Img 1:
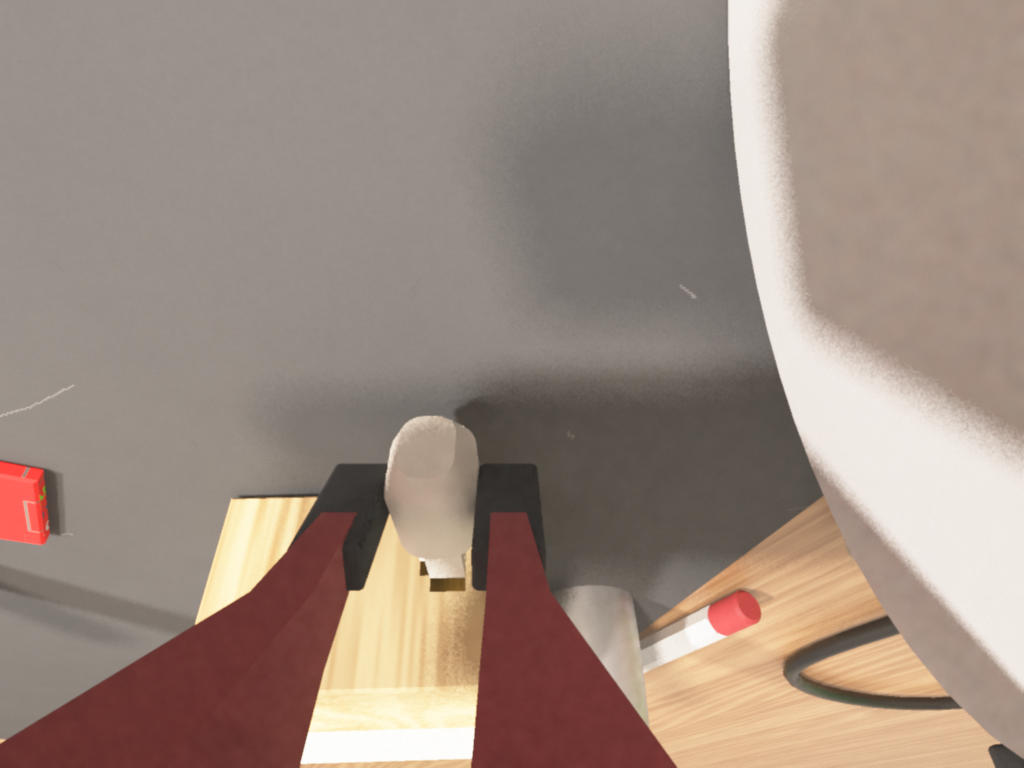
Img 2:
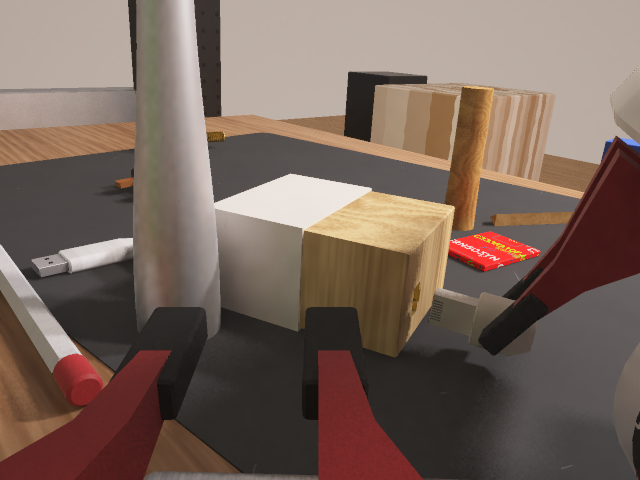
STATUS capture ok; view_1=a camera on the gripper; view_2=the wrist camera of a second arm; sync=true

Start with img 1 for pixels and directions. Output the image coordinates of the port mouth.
[448, 561]

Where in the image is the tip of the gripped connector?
[449, 549]

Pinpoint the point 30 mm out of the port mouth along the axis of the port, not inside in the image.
[433, 490]

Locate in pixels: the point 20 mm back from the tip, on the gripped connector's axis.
[437, 495]

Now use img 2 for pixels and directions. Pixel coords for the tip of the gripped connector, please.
[432, 305]

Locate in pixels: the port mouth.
[415, 299]

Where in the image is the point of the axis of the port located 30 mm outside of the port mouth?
[500, 322]

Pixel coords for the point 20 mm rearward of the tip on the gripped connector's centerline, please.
[489, 322]

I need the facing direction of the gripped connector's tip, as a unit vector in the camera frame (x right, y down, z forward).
[-0.89, -0.24, 0.38]

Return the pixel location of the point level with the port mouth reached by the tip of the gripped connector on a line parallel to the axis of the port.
[414, 300]

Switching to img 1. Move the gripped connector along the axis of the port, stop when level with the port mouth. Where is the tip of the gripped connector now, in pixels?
[452, 562]

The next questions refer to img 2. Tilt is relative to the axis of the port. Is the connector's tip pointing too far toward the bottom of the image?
No

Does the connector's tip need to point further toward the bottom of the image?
Yes

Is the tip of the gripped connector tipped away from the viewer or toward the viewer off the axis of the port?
toward

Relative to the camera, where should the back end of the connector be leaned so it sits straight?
Toward the camera

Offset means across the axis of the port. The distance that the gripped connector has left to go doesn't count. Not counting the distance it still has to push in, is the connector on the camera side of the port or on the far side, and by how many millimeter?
On the camera side, 1 mm.

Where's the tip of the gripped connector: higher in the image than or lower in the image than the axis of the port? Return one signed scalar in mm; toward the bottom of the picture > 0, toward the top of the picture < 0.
0
